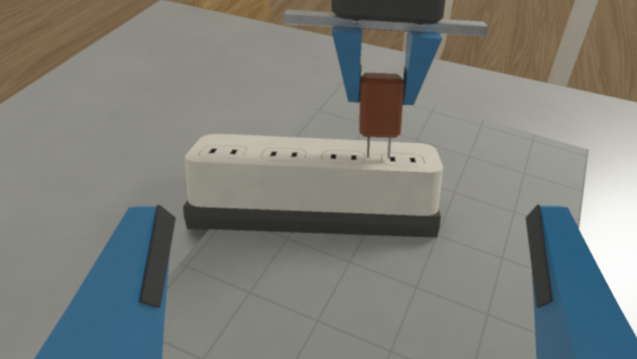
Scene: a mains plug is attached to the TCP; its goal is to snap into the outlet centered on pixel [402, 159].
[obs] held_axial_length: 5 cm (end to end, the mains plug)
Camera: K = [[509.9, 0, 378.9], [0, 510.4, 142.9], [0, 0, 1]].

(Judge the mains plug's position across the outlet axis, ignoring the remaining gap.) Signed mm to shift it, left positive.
-15 mm
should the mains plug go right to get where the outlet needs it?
yes
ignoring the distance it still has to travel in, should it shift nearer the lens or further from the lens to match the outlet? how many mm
further from the lens, 6 mm
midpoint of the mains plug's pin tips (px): [378, 156]
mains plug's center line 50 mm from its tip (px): [382, 76]
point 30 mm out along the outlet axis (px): [406, 113]
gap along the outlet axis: 3 mm
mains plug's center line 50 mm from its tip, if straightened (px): [383, 77]
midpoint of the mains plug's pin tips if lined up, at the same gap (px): [403, 155]
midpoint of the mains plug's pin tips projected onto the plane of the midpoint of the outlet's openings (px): [377, 161]
